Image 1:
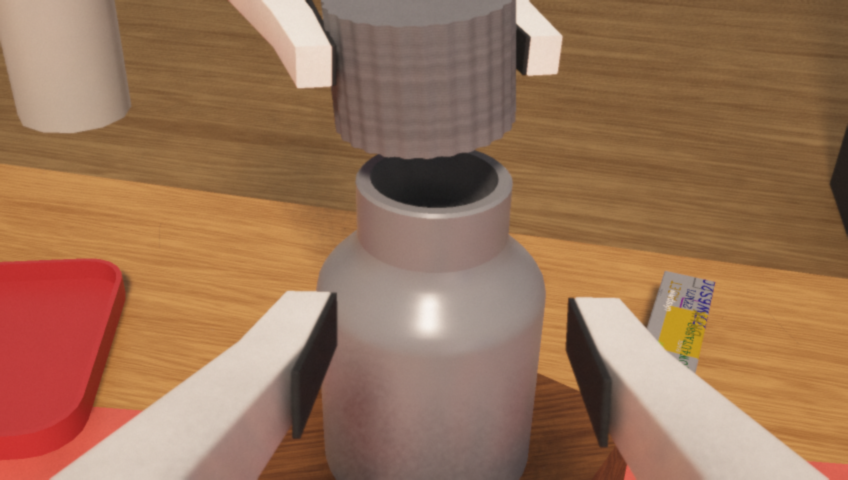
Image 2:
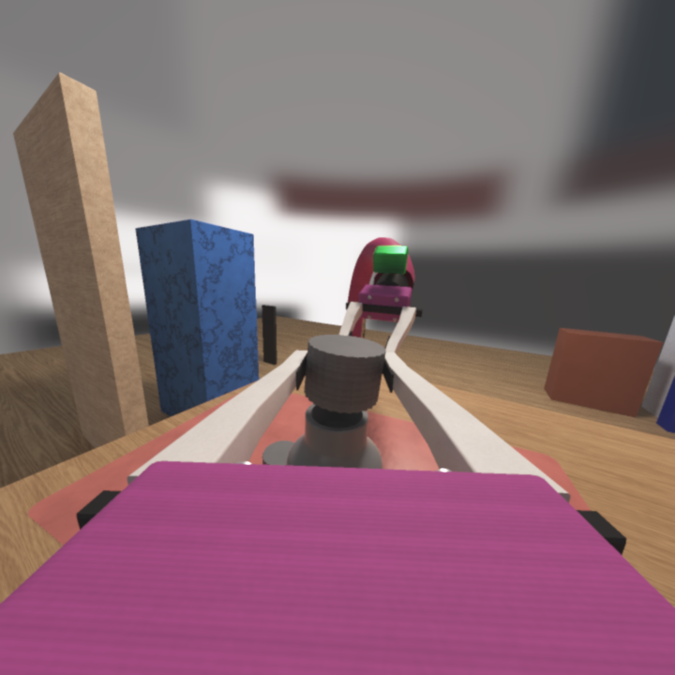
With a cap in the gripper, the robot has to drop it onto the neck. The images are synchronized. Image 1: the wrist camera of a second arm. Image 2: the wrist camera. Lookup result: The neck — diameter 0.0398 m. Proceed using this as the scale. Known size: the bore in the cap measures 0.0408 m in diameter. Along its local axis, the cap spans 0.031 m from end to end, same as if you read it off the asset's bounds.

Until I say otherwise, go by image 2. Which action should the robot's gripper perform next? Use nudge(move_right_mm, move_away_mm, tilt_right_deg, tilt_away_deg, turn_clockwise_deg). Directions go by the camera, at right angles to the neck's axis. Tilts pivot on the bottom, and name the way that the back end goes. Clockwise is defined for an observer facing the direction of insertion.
nudge(-1.9, 2.7, -4, 1, 0)
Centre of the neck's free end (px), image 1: (434, 176)
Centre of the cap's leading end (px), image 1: (425, 117)
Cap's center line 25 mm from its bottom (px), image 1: (419, 18)
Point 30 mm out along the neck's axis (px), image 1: (437, 63)
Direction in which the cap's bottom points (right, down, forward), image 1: [0.05, 0.84, 0.54]
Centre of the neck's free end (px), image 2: (336, 412)
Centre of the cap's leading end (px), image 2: (341, 392)
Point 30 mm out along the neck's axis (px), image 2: (338, 367)
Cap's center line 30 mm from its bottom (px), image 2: (346, 345)
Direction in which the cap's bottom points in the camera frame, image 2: [-0.11, 0.96, 0.24]
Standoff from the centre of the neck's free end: 15 mm
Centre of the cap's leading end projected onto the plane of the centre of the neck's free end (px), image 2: (339, 415)
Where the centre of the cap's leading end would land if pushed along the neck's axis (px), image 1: (424, 172)
